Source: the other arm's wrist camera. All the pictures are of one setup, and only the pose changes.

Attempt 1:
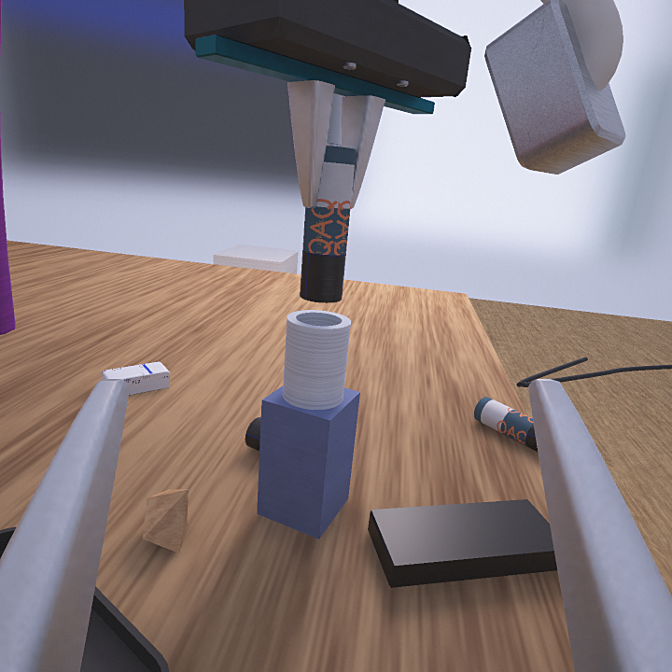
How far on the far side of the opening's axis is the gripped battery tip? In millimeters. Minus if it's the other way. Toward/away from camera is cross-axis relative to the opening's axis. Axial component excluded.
0

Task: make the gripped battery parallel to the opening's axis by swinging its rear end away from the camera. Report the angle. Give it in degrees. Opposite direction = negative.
0
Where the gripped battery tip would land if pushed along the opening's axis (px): (319, 318)
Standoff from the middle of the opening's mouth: 11 mm

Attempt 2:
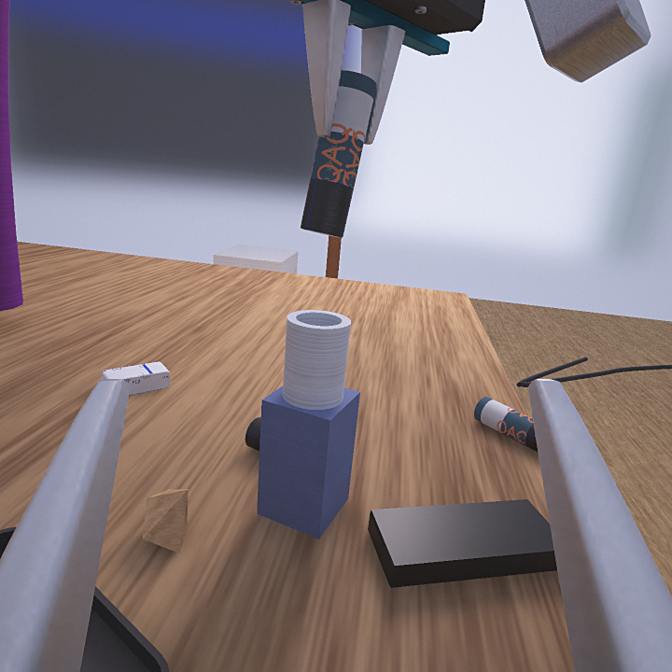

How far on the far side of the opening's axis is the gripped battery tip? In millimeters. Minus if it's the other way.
2

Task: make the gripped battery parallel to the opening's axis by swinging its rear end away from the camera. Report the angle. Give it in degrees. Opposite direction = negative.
-8
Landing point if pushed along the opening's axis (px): (315, 317)
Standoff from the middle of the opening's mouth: 42 mm

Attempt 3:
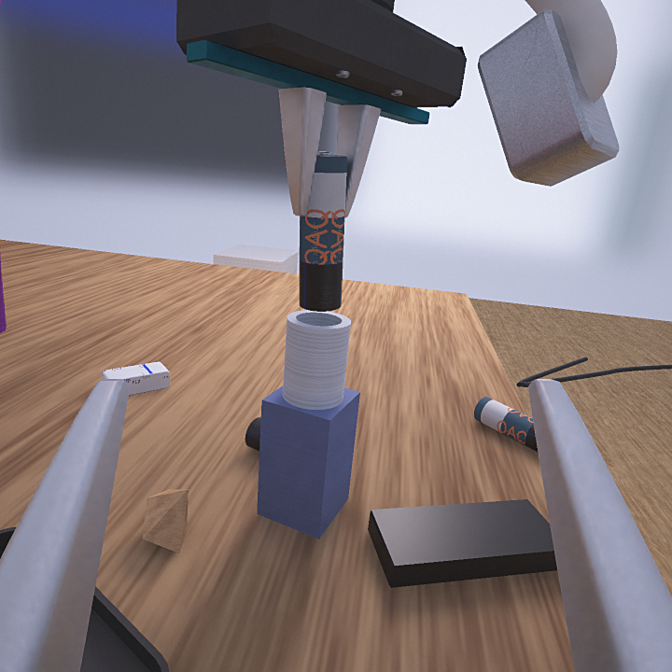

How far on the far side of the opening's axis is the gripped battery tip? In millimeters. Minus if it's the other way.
0

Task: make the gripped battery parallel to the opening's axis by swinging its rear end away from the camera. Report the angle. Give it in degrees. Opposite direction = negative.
3
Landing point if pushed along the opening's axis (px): (319, 319)
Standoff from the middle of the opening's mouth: 7 mm

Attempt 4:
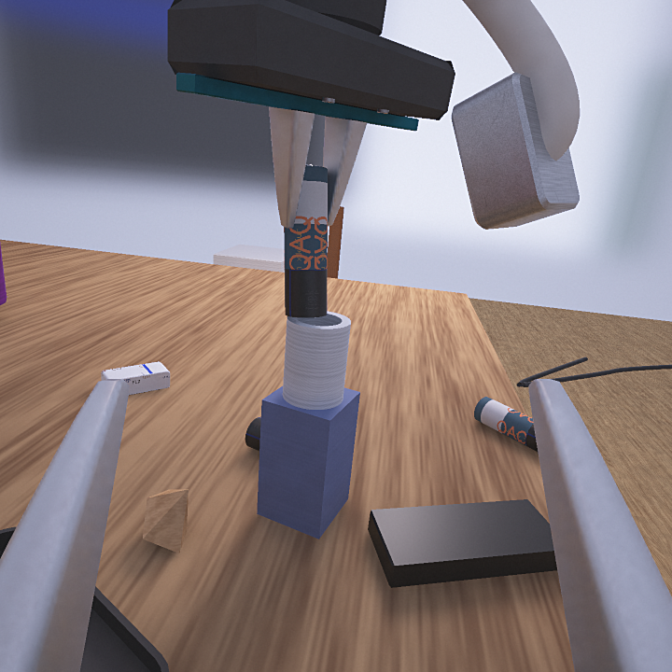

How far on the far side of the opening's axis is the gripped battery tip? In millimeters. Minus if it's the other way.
0

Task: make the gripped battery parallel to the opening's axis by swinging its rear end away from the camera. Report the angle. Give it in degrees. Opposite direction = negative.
-8
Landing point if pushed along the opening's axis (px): (305, 318)
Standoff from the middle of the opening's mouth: 2 mm

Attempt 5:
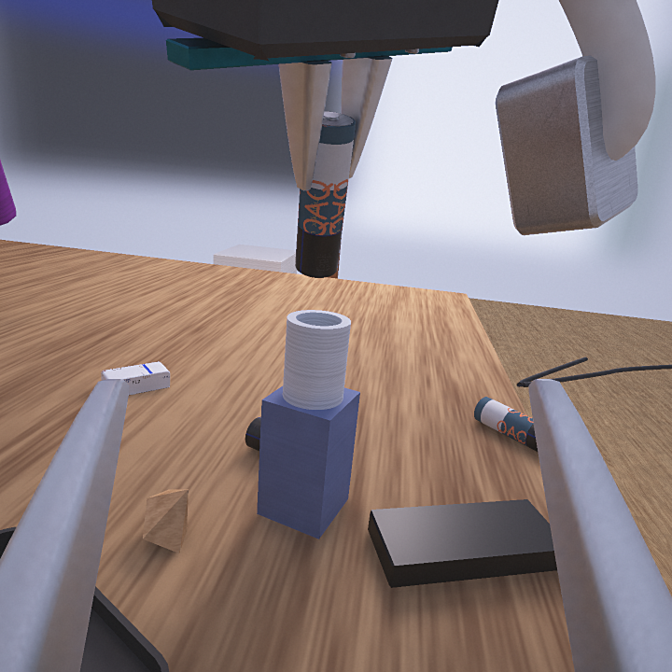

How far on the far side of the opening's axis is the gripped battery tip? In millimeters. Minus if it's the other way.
5

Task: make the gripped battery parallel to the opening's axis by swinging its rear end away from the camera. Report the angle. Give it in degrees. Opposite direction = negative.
21
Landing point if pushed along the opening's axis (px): (312, 315)
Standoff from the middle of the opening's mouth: 25 mm

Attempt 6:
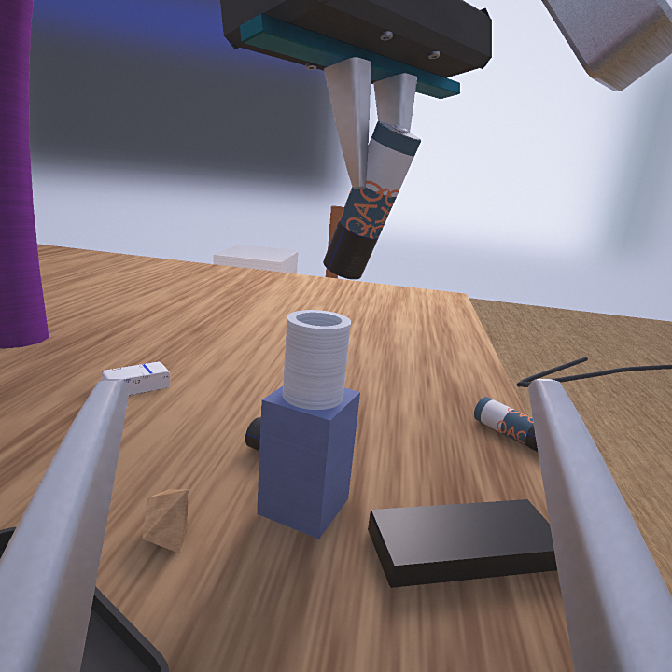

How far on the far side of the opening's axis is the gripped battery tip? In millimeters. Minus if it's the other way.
10

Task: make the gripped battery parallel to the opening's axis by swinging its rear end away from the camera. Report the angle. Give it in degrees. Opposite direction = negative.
13
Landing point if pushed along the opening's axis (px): (338, 314)
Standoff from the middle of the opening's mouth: 24 mm

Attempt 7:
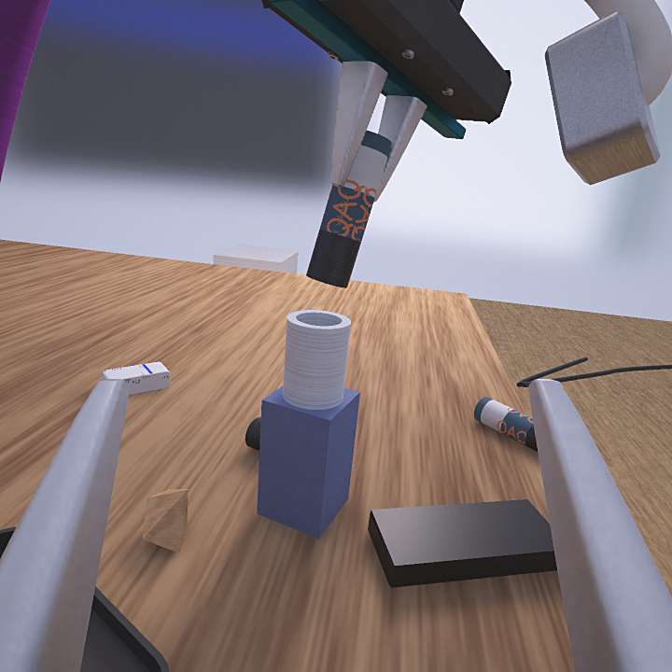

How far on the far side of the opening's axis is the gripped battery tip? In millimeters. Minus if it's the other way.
-2

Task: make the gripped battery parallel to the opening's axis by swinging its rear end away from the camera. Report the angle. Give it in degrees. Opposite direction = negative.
-7
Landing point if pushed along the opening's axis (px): (323, 320)
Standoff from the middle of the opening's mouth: 19 mm

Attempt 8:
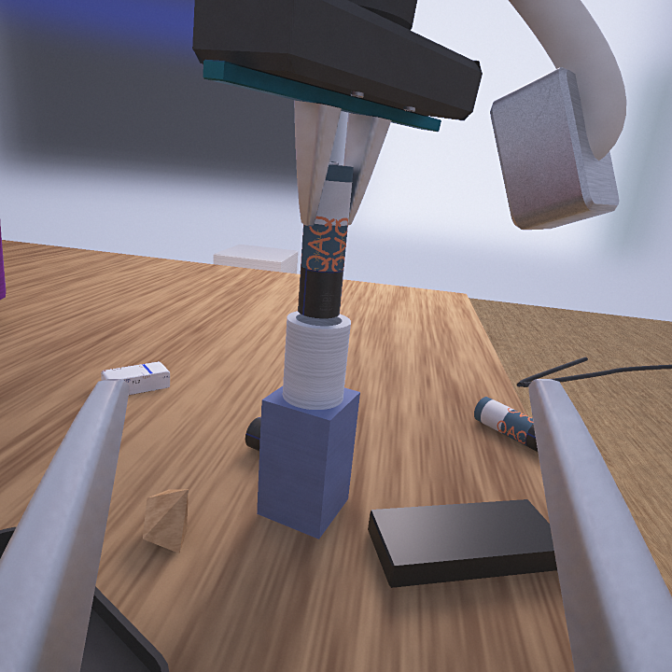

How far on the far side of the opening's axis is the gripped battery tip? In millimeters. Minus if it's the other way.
-1

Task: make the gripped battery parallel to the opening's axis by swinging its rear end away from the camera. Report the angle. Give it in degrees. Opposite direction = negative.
0
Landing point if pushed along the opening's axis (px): (318, 319)
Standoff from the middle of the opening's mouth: 3 mm
